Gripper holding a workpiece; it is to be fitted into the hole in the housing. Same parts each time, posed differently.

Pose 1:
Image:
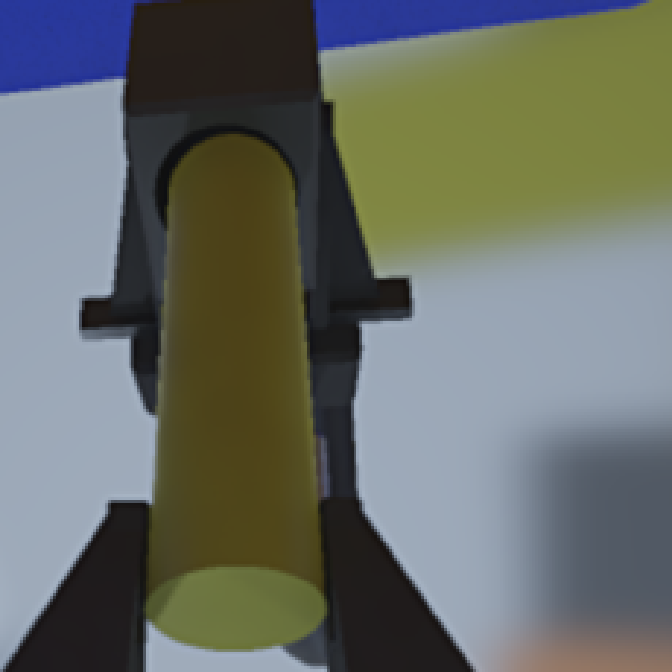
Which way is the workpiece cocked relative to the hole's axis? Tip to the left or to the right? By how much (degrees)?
0 degrees
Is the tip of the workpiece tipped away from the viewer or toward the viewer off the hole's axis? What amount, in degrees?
0 degrees

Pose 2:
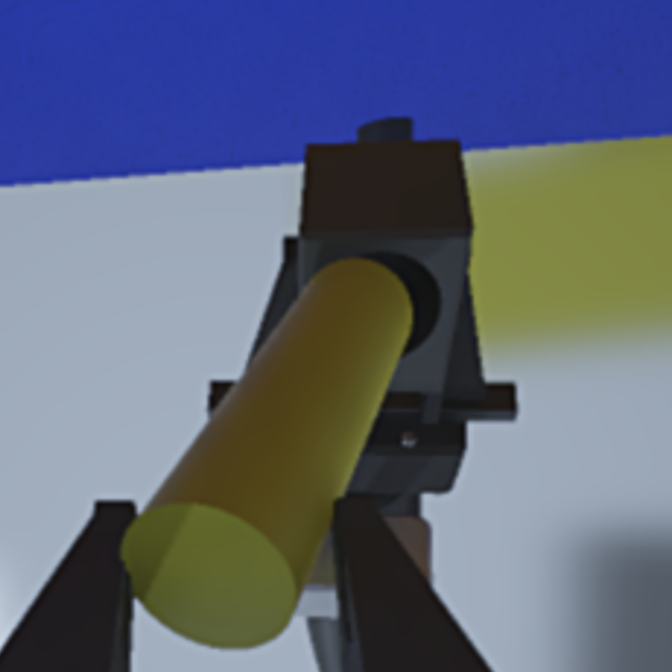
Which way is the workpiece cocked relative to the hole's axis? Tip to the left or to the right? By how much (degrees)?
right, 12 degrees
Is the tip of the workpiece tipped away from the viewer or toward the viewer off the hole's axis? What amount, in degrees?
away, 15 degrees

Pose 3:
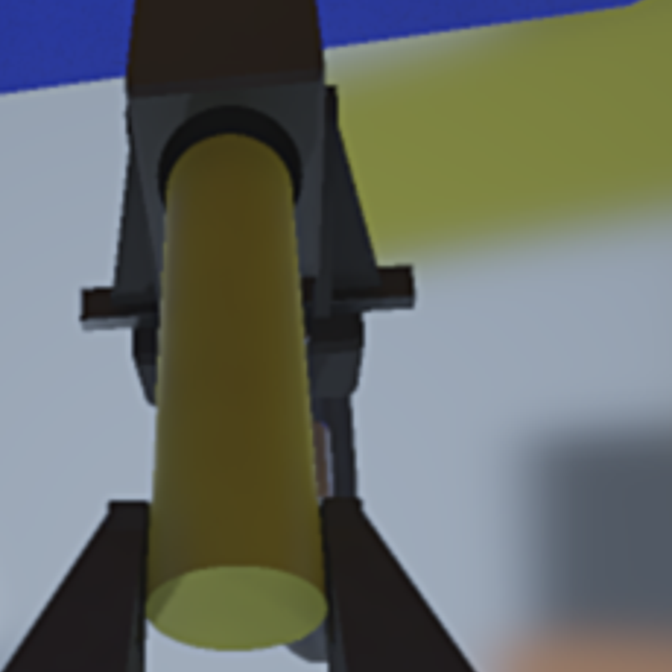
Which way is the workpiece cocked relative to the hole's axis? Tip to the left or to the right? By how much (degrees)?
0 degrees
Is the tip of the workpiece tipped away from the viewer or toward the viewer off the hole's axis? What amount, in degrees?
0 degrees

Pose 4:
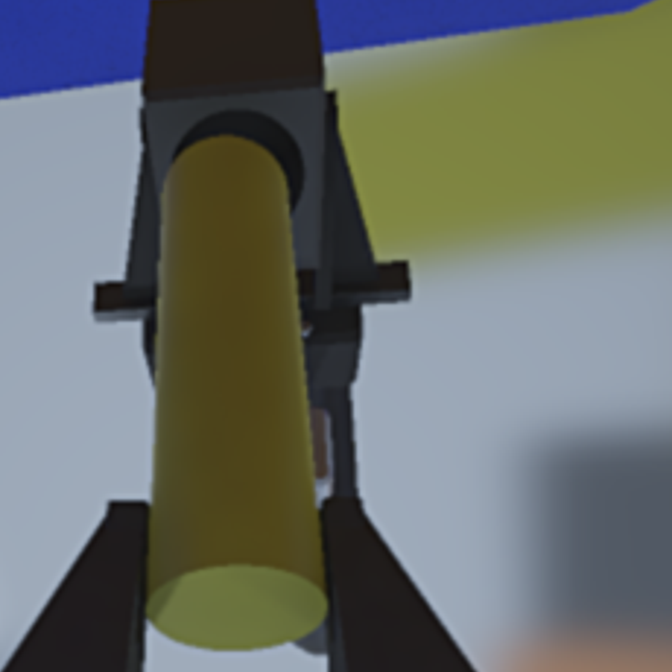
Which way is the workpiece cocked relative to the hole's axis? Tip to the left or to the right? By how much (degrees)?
left, 1 degree
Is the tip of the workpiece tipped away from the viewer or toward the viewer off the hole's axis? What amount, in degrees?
0 degrees

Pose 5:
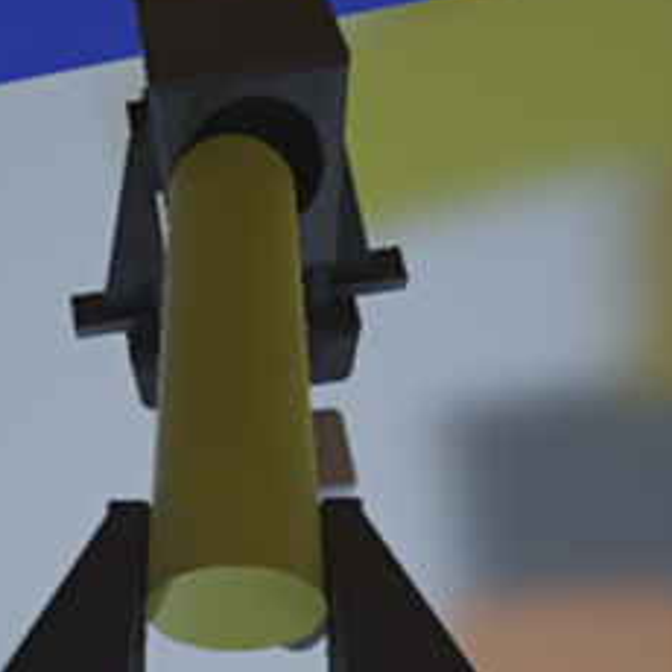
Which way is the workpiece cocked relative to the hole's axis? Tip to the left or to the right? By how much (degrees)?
right, 8 degrees
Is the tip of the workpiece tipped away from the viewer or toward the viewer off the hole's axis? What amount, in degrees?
away, 2 degrees

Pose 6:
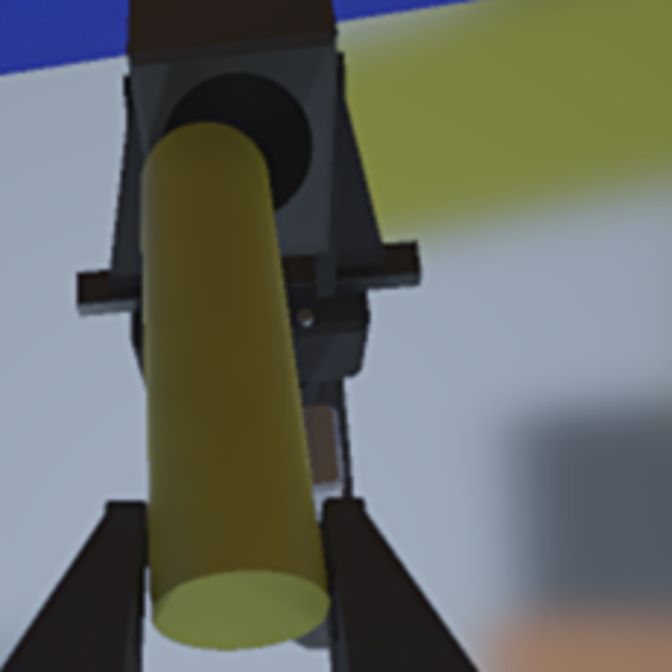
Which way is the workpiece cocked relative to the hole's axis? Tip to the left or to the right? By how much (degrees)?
left, 2 degrees
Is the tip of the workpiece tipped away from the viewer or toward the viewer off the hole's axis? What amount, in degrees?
toward, 1 degree

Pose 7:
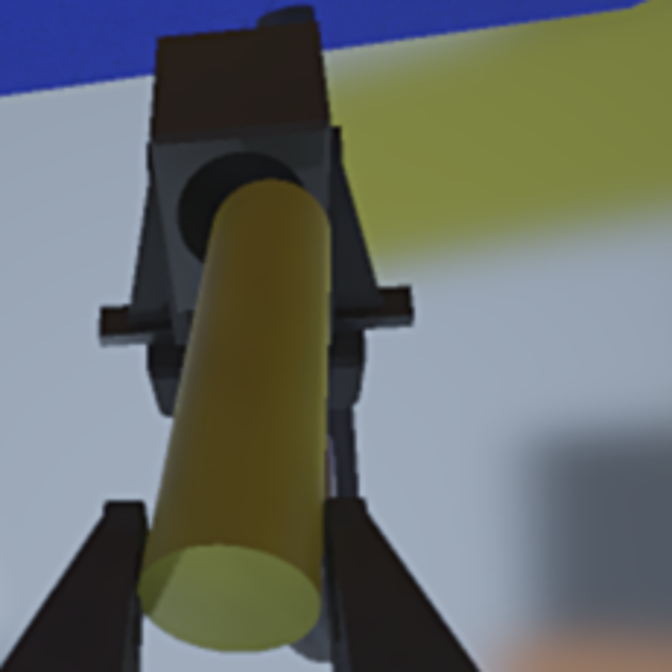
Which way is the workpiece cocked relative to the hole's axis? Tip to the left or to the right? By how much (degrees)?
right, 5 degrees
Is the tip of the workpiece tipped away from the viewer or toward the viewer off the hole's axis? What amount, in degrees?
away, 7 degrees

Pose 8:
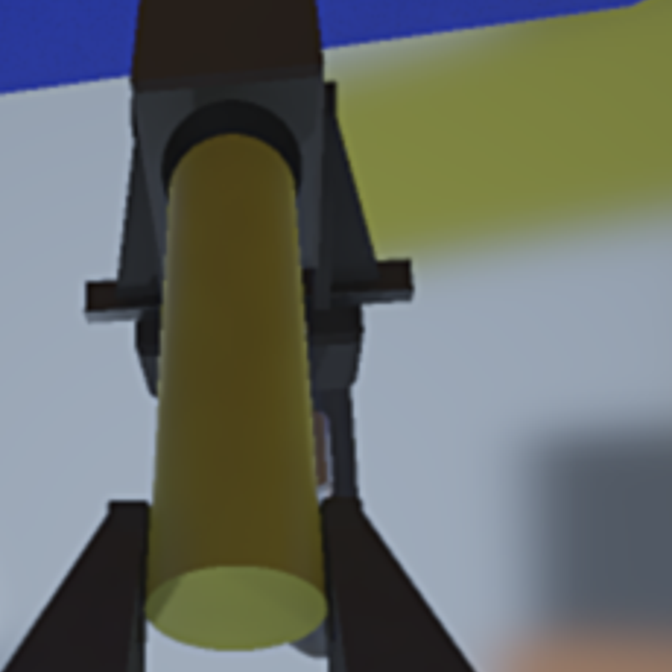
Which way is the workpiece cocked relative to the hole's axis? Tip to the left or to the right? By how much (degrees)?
0 degrees
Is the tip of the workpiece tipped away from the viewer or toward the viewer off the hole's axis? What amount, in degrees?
0 degrees
